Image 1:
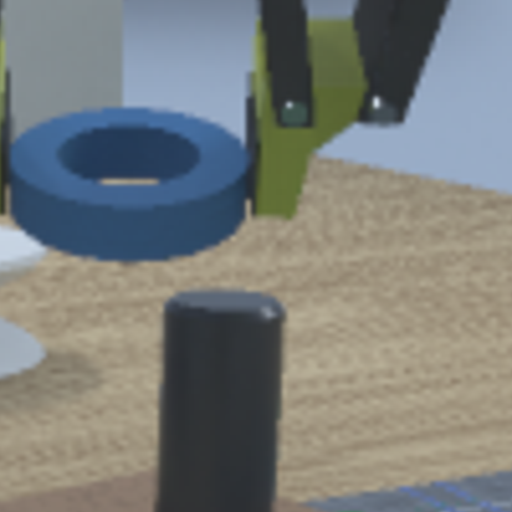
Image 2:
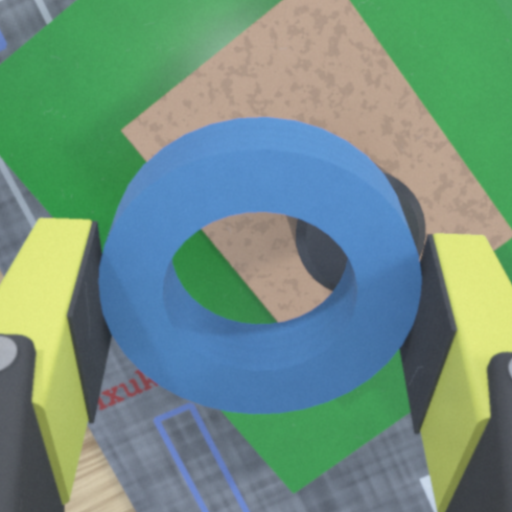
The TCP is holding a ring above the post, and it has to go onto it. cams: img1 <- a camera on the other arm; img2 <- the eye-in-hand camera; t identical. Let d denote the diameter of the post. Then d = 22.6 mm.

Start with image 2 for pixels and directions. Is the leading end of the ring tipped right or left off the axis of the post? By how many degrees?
Right, 1.4°

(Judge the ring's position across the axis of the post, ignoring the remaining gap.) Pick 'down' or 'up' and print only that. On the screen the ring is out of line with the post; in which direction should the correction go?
down

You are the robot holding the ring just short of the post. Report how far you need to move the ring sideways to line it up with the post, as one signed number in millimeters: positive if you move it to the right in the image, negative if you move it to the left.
+17.9 mm

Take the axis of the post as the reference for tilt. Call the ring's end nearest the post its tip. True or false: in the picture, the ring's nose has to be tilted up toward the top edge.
False

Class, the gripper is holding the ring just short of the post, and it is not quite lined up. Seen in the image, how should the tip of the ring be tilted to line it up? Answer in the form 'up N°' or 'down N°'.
down 17.3°

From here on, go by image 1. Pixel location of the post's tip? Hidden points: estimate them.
(224, 299)

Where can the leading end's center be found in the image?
(128, 208)

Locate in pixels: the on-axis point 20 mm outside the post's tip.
(228, 189)

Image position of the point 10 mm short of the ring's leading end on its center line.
(128, 157)

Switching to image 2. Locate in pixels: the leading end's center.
(259, 253)

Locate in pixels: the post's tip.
(362, 236)

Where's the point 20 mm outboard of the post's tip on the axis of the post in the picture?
(386, 270)

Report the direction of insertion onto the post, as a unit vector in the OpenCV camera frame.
[-0.03, -0.23, 0.97]

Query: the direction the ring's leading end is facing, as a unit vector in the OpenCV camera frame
[0.00, -0.51, 0.86]

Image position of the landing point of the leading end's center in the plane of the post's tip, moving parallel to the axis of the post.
(256, 229)

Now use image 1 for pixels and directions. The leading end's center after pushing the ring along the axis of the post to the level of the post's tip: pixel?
(126, 295)

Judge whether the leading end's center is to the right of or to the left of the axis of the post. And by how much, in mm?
Left, 18.0 mm

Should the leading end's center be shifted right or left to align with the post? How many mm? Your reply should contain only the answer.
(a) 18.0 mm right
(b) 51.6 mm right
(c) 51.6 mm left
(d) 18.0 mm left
a

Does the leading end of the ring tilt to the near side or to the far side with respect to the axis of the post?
Far side

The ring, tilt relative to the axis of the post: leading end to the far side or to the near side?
Far side
